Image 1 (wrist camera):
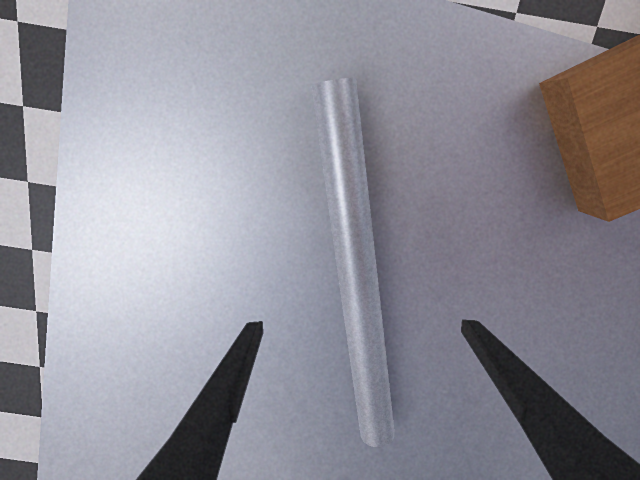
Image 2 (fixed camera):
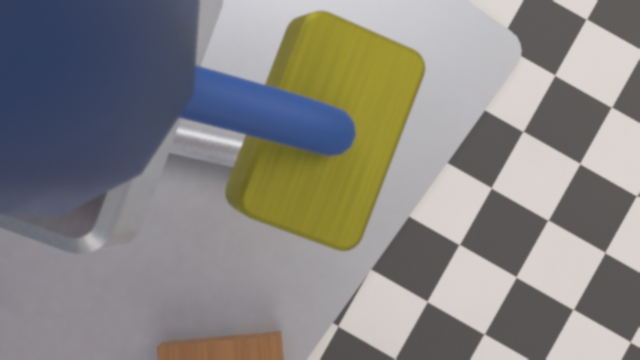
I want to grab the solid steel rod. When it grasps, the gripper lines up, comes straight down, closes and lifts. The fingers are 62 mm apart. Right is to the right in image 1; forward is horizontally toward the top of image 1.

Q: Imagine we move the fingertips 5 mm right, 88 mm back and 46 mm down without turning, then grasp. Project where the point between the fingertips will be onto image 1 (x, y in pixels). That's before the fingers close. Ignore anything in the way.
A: [358, 438]

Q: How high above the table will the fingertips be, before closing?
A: 8 mm

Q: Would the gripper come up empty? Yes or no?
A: Yes
